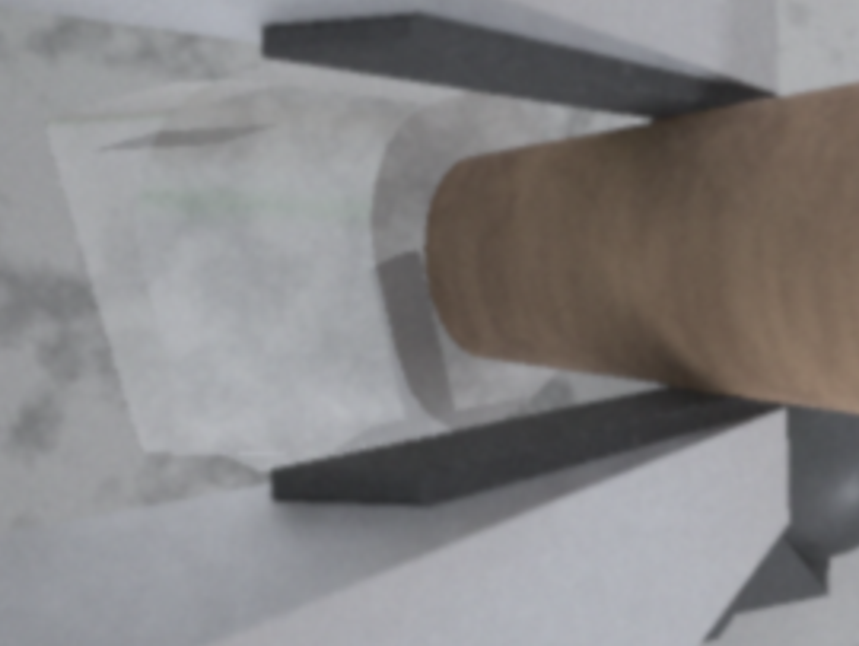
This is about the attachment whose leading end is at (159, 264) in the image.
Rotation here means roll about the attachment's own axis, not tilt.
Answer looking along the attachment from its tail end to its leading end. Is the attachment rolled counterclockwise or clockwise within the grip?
Counterclockwise
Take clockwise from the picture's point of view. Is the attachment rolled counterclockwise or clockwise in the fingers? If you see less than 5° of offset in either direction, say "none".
Counterclockwise
